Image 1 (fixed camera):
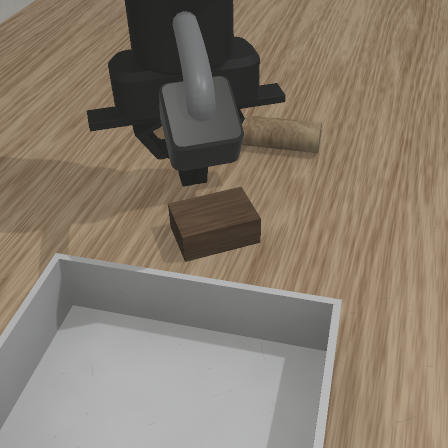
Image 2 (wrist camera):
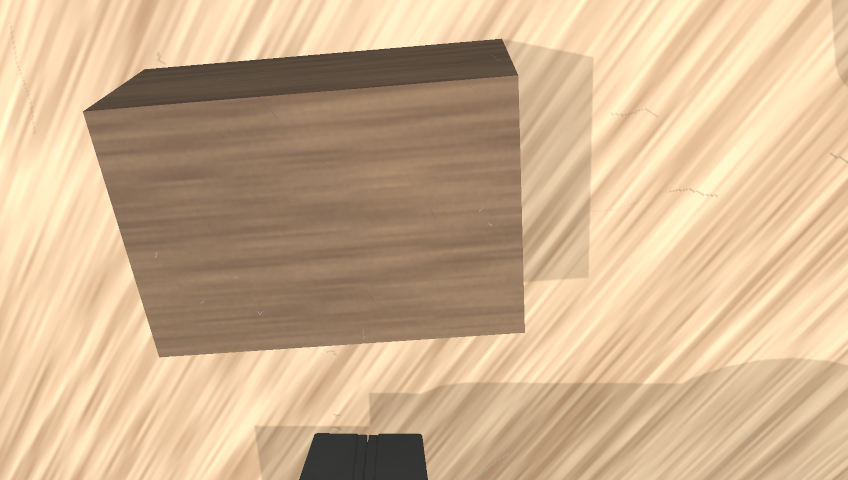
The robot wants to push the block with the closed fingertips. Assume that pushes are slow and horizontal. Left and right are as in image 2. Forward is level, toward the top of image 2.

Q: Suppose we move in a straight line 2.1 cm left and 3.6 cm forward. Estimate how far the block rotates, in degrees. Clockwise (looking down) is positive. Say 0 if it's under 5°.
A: 19

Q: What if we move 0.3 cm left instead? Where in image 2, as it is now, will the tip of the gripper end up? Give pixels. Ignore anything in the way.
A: (354, 463)

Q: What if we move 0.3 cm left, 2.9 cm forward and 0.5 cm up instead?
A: (337, 345)

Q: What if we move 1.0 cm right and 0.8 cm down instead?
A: (424, 433)

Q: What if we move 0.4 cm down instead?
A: (371, 447)
